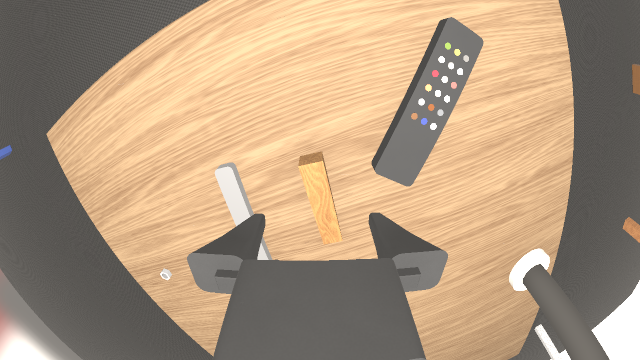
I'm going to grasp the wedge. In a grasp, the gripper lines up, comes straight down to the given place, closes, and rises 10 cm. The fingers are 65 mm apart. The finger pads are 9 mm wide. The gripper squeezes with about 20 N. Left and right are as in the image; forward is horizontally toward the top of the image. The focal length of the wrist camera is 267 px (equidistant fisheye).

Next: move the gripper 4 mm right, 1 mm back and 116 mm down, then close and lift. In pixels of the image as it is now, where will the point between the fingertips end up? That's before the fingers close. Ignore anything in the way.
(320, 157)

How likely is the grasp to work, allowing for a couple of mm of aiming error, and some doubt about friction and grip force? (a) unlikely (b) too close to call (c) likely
c
